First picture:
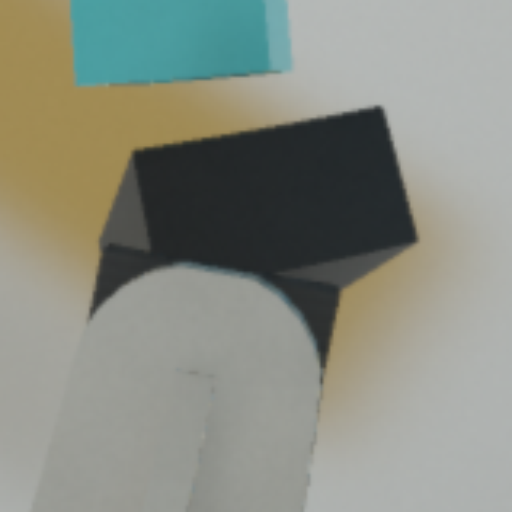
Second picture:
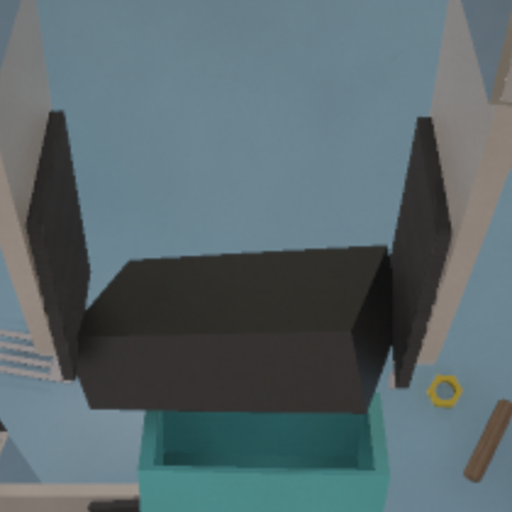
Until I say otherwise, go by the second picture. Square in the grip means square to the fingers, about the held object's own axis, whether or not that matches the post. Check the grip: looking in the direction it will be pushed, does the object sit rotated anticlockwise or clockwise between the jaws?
It sits rotated clockwise between the jaws.
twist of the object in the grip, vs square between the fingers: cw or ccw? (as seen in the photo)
cw
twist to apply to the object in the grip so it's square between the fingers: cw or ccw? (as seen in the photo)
ccw
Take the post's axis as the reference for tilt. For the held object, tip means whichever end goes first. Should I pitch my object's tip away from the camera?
Yes.
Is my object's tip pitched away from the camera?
No.
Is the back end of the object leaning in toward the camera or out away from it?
away
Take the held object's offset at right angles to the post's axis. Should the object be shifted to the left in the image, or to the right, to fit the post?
It should be shifted to the right.
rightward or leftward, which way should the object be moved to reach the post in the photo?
rightward
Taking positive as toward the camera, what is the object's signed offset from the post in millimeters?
-2 mm
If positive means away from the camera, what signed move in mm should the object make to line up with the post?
-2 mm
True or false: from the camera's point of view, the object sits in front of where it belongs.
False
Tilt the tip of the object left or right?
Left
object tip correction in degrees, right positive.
-15
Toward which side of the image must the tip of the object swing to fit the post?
Left
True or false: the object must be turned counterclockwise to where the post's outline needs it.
True
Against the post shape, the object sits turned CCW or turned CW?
CW
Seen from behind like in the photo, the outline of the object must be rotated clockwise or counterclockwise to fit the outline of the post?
counterclockwise
